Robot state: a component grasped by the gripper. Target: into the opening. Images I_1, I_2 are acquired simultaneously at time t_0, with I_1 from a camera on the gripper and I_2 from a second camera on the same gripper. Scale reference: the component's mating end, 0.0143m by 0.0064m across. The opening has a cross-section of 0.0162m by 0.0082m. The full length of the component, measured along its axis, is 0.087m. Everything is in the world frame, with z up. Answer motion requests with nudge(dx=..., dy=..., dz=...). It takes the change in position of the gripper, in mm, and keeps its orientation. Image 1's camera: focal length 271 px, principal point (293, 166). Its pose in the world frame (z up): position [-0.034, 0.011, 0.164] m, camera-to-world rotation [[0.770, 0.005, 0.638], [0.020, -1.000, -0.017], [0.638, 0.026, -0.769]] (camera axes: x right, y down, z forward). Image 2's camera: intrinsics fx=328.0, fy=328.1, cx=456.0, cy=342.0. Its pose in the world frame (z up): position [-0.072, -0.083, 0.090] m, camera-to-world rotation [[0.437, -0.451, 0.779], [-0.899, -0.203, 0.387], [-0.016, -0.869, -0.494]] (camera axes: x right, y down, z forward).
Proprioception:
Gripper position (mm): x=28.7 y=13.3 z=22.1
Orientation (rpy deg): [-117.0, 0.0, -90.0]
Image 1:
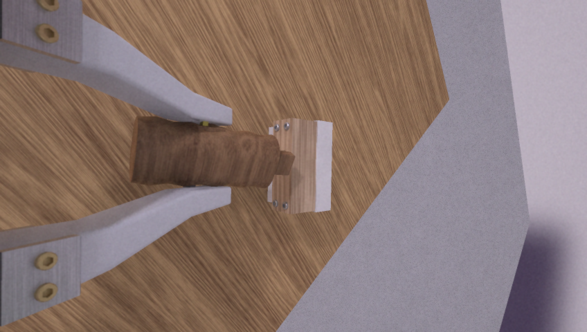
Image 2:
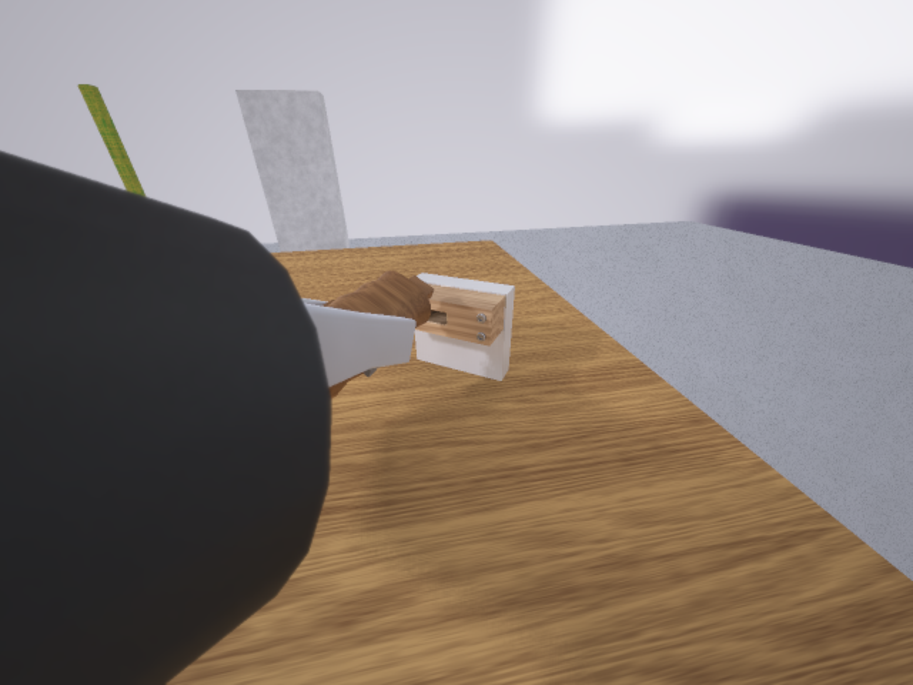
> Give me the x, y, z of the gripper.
x=28.7 y=13.3 z=22.1

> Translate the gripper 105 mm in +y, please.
nudge(dx=0.0, dy=105.0, dz=0.0)

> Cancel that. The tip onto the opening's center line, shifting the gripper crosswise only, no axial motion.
nudge(dx=0.0, dy=0.7, dz=-23.9)
